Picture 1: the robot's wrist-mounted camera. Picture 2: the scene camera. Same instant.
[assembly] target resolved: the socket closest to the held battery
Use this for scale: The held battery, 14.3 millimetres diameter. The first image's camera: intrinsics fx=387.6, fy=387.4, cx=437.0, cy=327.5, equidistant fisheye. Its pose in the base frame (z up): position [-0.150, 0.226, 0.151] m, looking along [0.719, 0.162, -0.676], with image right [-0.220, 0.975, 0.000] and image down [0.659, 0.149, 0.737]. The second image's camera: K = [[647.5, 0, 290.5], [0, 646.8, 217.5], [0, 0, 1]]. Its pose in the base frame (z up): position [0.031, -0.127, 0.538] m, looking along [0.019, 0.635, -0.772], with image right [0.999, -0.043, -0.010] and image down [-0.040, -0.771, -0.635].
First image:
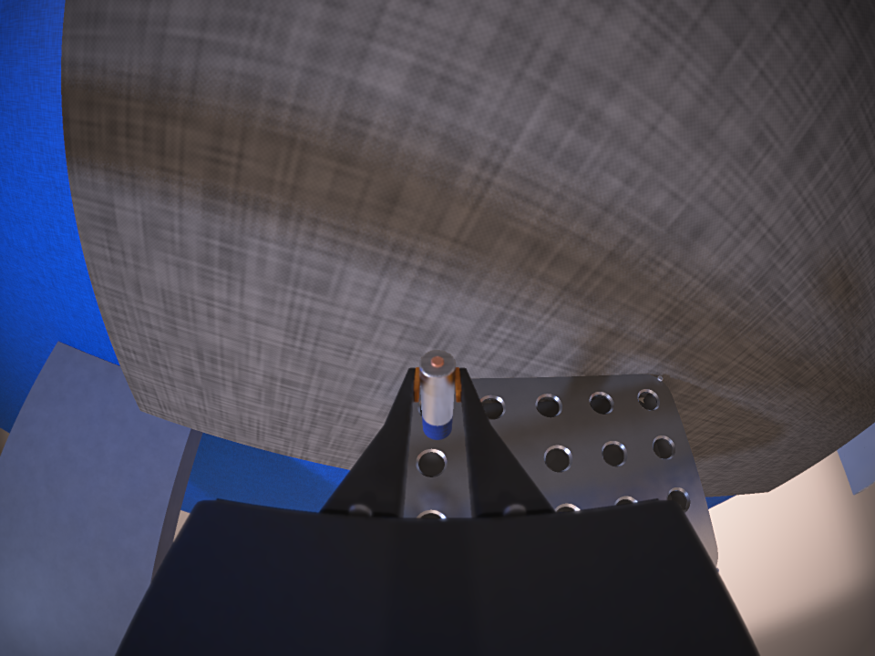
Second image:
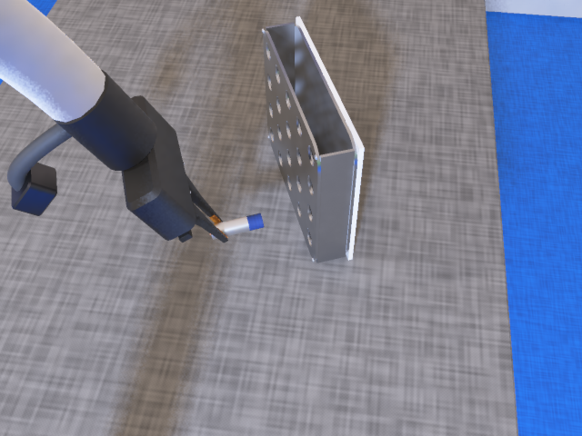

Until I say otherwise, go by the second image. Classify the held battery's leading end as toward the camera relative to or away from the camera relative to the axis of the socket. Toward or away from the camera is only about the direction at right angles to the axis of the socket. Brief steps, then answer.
The second image: tip at (262, 220), socket at (309, 212)
The first image: tip at (437, 427), socket at (431, 462)
Let g be the gap along the axis, d the offset away from the second image's camera, and s the offset downward in the second image
s ≈ -2.9 mm
In the second image it looks 45.5 mm out along the axis: 0.98 g + 0.19 d = 45.5
In the first image it looks 3.5 mm across the axis (right is positive): 0.66 d - 0.75 s = 3.5
Solving: g = 46.0 mm, d = 2.0 mm
Answer: away

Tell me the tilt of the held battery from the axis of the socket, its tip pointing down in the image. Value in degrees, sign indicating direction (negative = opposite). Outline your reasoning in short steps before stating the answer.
Tip at (262, 220)
30 mm back along its center line: (231, 227)
If it were straight, that would be at (231, 226)
The difference has a component of 0.7 px down in the image
At about 1.06 px/mm, that's 0.7 / 1.06 = 0.7 mm
Its tail end leans asin(0.7 / 30) = 1° that way, so its tip points up in the image
Answer: -1
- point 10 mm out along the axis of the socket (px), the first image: (431, 456)
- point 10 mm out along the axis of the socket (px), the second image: (299, 215)
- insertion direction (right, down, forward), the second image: [0.97, -0.21, 0.16]
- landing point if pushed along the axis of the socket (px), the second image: (308, 210)
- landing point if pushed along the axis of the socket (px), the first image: (437, 463)
